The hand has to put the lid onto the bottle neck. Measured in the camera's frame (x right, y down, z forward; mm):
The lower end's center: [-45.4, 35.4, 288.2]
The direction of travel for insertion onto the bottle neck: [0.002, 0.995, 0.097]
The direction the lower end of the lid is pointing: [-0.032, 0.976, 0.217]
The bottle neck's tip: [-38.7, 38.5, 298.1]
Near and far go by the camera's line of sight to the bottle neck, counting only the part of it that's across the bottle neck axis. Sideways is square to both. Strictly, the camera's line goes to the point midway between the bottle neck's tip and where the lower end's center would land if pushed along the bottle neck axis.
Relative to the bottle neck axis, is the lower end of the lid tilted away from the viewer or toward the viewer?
away
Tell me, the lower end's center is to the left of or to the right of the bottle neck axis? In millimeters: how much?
8 mm left
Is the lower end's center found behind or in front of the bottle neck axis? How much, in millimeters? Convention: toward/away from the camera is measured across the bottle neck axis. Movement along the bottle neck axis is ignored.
8 mm in front
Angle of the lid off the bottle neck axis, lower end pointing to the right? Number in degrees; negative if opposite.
-1
